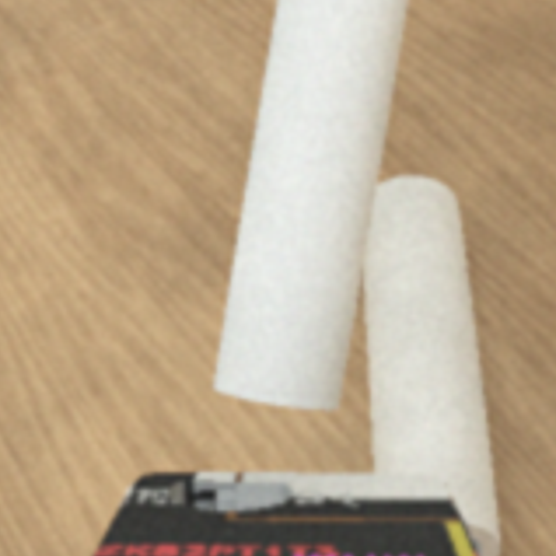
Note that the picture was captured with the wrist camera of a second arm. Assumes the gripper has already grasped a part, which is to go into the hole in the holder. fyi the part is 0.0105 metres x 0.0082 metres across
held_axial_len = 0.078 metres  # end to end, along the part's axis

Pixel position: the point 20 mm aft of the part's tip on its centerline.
(316, 159)
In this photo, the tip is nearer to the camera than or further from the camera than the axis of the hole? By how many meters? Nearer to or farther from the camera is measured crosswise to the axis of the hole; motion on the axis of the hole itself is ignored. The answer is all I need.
0.0003 m nearer
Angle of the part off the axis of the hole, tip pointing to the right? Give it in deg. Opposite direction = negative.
-9
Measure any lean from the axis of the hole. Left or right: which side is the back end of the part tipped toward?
Right
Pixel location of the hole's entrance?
(230, 491)
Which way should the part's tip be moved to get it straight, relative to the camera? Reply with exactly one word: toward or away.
away
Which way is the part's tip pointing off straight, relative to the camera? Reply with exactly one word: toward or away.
toward
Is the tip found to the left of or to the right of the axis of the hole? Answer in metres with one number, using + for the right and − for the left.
+0.0039
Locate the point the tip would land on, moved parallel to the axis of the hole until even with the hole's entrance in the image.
(275, 492)
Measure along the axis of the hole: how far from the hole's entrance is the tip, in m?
0.0082 m
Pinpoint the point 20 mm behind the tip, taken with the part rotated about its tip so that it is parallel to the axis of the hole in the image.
(276, 154)
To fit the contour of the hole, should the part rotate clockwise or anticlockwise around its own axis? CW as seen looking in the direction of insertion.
clockwise
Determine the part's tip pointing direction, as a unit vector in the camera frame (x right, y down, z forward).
[-0.16, 0.96, 0.23]
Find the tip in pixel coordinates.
(276, 397)
